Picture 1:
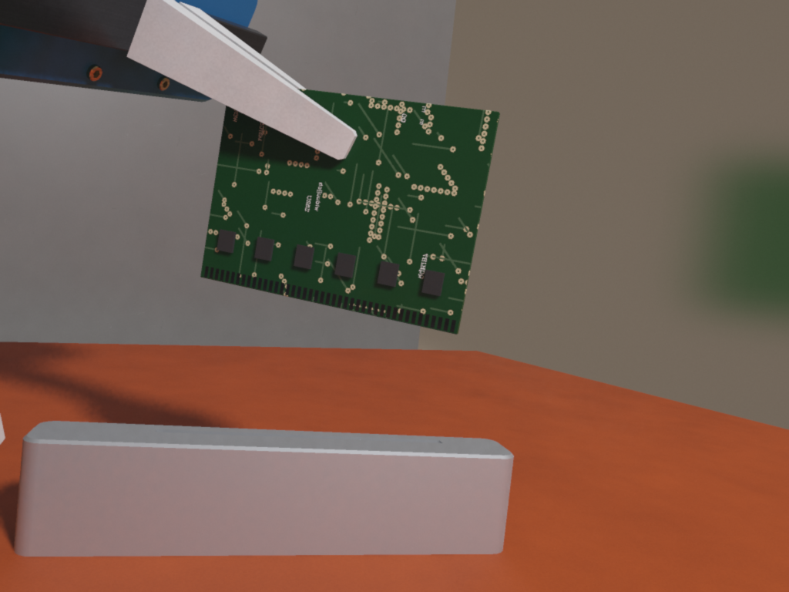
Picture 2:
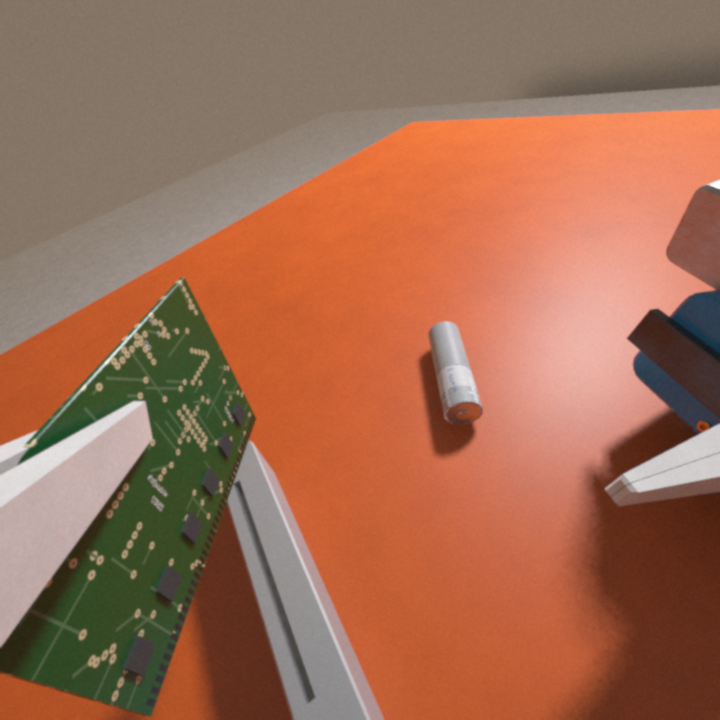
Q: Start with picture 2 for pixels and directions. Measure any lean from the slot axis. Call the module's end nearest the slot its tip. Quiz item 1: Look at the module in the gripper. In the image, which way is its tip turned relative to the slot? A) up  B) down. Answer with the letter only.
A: B
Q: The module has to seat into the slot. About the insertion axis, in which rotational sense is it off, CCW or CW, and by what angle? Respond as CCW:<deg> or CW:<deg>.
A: CW:32
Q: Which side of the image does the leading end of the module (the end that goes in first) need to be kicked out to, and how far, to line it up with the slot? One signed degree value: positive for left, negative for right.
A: -2°
